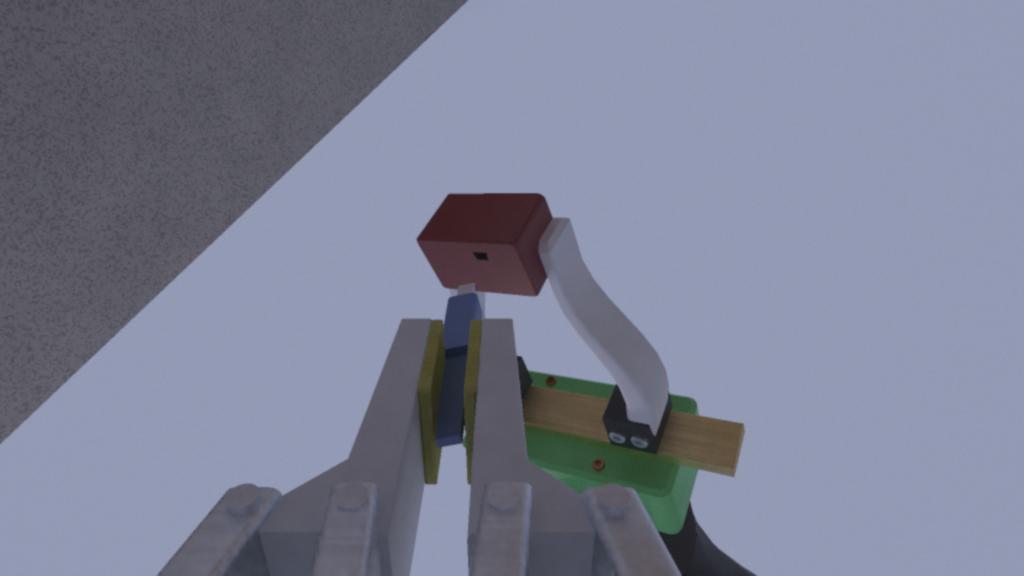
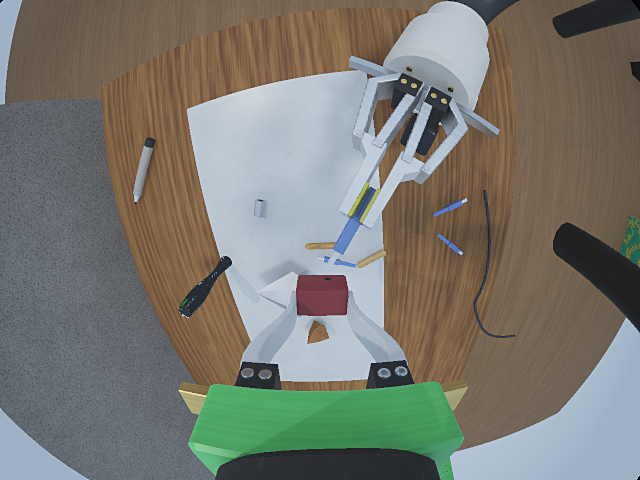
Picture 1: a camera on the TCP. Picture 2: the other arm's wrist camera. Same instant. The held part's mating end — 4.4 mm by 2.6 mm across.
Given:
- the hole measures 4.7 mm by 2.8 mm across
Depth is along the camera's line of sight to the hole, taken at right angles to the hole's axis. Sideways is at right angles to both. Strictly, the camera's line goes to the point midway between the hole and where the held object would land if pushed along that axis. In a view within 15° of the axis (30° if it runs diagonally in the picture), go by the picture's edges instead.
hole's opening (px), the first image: (481, 256)
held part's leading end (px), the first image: (467, 288)
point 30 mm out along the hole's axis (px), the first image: (431, 338)
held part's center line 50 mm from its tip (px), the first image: (453, 405)
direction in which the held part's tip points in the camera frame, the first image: [0.00, -0.46, 0.89]
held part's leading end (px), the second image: (330, 264)
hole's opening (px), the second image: (327, 278)
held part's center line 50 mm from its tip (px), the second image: (366, 201)
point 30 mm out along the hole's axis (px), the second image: (328, 239)
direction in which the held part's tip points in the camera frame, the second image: [-0.49, 0.87, 0.09]
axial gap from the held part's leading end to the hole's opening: 11.7 mm
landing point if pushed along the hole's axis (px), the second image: (329, 279)
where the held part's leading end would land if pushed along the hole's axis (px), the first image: (485, 258)
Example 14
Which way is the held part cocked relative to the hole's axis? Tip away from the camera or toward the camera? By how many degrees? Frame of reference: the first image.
away, 32 degrees
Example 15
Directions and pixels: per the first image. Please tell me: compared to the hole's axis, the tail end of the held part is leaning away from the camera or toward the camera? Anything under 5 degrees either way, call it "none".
toward
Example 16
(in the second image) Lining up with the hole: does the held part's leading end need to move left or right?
left
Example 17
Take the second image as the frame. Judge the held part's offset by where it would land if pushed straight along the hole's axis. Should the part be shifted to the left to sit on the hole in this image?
Yes
